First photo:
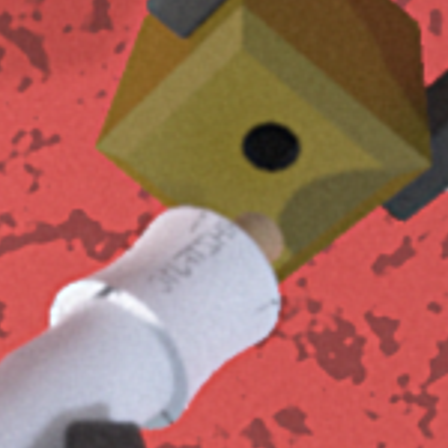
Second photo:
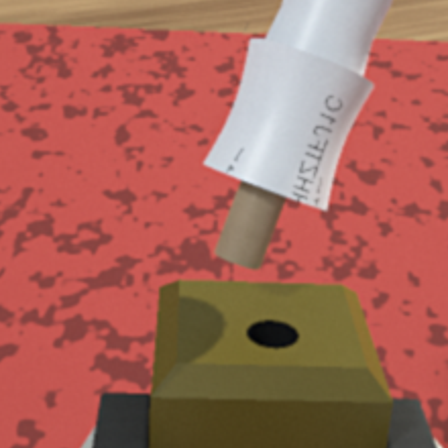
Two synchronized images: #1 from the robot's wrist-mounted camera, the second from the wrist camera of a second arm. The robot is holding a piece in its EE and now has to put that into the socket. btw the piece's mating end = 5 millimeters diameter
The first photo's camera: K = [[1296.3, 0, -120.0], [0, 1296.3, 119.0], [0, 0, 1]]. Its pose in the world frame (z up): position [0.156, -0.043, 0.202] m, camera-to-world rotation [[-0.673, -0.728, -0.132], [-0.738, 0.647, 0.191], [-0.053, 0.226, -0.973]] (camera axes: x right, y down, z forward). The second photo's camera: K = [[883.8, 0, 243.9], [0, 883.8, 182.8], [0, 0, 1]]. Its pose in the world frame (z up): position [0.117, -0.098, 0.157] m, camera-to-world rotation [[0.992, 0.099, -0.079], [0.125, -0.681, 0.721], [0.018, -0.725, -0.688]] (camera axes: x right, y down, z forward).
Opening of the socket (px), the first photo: (270, 147)
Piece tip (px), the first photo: (258, 235)
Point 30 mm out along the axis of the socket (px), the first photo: (244, 340)
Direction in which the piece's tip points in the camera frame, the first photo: [0.70, -0.40, 0.59]
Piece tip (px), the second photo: (236, 261)
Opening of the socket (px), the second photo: (272, 333)
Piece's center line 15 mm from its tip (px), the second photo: (288, 123)
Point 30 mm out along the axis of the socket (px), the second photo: (298, 36)
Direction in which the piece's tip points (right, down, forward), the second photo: [-0.36, 0.93, 0.03]
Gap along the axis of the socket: 5.4 mm
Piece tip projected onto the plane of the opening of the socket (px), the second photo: (233, 307)
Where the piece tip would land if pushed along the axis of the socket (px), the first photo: (262, 205)
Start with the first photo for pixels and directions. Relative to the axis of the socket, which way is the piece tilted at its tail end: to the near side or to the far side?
Far side
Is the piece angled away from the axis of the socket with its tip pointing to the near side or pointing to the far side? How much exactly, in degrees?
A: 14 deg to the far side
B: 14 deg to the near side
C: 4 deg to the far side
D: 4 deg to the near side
D
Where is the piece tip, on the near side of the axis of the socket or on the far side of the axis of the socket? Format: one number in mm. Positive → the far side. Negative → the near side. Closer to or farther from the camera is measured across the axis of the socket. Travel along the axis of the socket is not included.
6.2
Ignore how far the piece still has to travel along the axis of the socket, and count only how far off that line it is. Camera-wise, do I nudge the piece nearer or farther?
nearer
